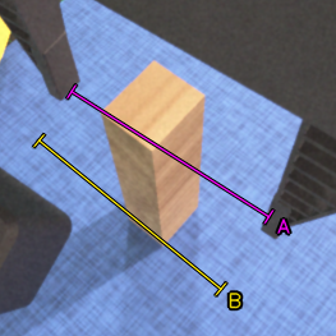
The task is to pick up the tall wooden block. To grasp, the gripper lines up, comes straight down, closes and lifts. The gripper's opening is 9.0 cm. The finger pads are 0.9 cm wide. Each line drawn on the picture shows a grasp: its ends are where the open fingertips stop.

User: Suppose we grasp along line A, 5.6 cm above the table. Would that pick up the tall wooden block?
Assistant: Yes.
